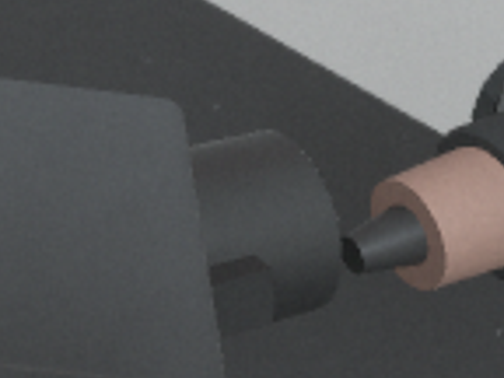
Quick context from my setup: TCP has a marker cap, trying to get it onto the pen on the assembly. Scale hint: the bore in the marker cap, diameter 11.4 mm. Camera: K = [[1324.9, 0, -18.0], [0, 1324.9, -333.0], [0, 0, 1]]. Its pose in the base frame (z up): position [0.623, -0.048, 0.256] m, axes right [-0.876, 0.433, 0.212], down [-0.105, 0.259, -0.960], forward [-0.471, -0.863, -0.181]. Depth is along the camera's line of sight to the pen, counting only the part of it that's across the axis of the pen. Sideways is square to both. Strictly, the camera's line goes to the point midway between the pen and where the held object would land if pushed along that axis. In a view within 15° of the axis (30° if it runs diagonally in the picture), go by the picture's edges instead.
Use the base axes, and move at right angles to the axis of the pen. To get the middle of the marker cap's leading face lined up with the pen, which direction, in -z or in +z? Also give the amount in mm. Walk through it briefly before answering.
Move down in the image ≈ 4.5 mm, along [-0.15, 0.73, -0.66]
Move away from the camera ≈ -2.1 mm, along [-0.16, -0.68, -0.71]
z: 4.5 × -0.66 + -2.1 × -0.71 = -1.5 mm
Answer: -z, 1.5 mm
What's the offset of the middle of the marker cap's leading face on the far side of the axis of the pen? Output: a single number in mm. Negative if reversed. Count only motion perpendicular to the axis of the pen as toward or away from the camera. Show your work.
Leading end at (289, 217), pen at (351, 255)
Gap along the axis ≈ 3.3 mm
Pushed straight on, it lands at (318, 207)
Its miss has a component of 12.6 px away from the camera
Scale that way ≈ 6.11 px/mm
Offset = 12.6 / 6.11 = 2.1 mm
Answer: 2.1
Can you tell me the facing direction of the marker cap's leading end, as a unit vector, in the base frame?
[-0.99, 0.04, 0.16]
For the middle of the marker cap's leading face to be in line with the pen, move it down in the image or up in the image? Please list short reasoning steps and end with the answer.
Leading end at (289, 217), pen at (351, 255)
Gap along the axis ≈ 3.3 mm
Pushed straight on, it lands at (318, 207)
Its miss has a component of 56.2 px up in the image
Scale that way ≈ 12.39 px/mm
Offset = 56.2 / 12.39 = 4.5 mm
Answer: down
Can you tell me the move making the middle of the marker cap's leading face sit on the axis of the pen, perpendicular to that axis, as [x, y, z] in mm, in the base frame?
[-0.3, 4.7, -1.5]
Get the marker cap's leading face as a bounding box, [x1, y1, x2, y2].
[240, 130, 344, 309]
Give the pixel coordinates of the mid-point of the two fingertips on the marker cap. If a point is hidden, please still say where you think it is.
(25, 265)
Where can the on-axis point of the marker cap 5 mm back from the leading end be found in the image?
(242, 229)
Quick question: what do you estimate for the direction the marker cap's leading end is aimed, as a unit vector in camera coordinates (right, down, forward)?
[0.92, -0.04, 0.40]
